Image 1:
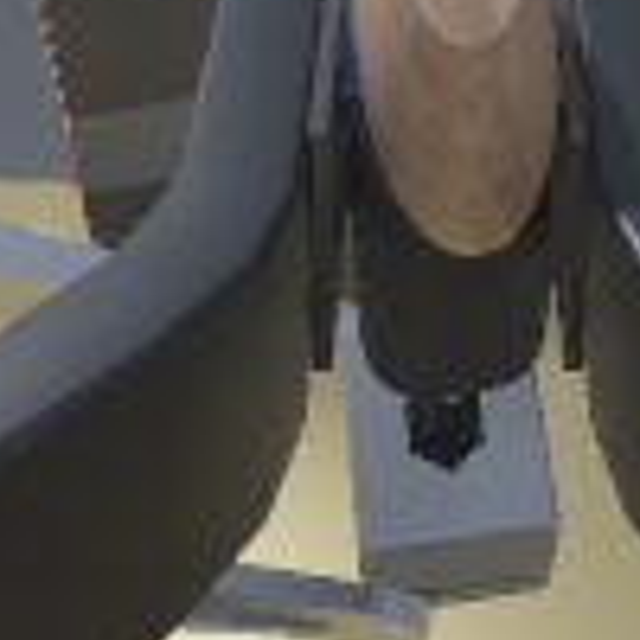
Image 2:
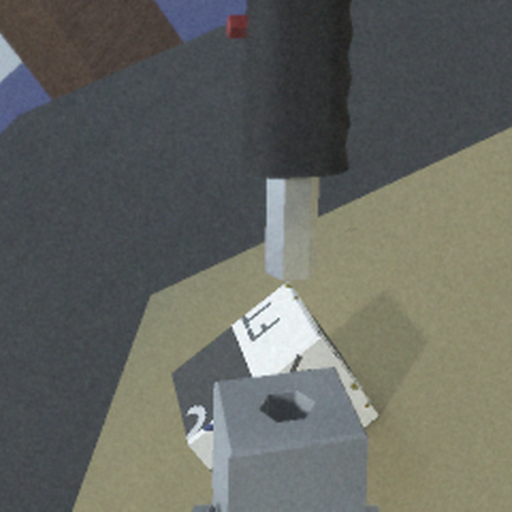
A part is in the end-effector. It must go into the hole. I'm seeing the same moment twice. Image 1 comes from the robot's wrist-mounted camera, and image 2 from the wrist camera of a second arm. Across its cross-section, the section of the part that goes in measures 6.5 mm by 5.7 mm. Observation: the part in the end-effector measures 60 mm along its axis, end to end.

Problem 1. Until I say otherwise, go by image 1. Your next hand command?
It's lined up and straight, so guide it straight in.
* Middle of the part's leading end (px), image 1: [447, 354]
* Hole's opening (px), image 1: [445, 423]
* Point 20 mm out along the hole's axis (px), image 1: [447, 343]
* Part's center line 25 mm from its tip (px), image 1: [450, 225]
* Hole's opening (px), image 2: [287, 405]
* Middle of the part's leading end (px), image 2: [291, 270]
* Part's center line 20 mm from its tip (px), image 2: [294, 113]
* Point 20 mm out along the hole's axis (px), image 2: [291, 253]
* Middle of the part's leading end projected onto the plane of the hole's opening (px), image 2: [287, 405]
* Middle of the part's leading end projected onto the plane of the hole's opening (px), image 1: [445, 424]
